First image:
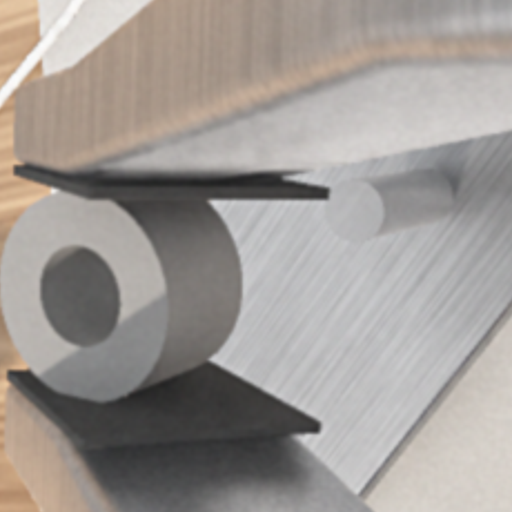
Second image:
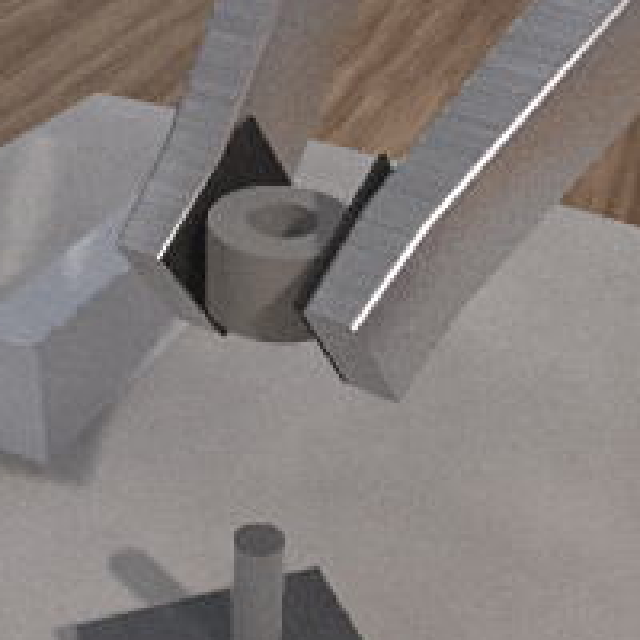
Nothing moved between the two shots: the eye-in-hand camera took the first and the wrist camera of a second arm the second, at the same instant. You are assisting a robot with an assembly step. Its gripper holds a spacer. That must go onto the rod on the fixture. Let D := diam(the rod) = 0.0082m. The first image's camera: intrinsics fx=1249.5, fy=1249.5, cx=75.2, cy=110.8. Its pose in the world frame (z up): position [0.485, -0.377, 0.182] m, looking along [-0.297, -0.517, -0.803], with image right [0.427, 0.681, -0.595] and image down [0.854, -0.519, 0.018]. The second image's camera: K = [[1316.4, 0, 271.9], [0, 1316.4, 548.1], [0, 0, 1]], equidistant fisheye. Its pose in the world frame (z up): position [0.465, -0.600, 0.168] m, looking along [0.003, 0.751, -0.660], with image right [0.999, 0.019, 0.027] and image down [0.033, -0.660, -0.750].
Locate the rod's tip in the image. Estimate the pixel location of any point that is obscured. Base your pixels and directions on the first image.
(353, 210)
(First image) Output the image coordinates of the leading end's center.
(159, 273)
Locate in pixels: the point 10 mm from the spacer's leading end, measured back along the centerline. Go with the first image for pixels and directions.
(100, 290)
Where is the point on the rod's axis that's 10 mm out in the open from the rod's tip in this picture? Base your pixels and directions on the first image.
(319, 217)
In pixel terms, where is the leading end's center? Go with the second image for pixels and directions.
(278, 304)
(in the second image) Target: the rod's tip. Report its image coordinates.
(258, 539)
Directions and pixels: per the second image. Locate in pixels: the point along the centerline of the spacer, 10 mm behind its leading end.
(281, 241)
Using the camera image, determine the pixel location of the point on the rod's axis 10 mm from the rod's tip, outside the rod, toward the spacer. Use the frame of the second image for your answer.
(260, 489)
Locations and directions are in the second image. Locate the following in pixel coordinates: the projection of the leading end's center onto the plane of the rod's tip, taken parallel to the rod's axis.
(269, 549)
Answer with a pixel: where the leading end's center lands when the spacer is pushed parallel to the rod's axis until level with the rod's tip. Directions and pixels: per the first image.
(345, 231)
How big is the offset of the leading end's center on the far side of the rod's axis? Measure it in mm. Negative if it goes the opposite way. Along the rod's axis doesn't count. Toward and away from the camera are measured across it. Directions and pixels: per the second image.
-2
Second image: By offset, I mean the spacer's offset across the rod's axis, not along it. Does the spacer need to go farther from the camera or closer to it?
Farther from the camera, by 2 mm.
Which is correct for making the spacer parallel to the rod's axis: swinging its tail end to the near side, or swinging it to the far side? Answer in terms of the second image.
far side
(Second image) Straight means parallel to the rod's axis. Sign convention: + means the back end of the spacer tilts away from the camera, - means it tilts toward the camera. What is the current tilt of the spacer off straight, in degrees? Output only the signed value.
-2
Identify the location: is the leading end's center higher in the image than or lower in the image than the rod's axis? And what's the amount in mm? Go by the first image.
2 mm lower
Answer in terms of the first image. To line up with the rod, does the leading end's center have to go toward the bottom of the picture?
no
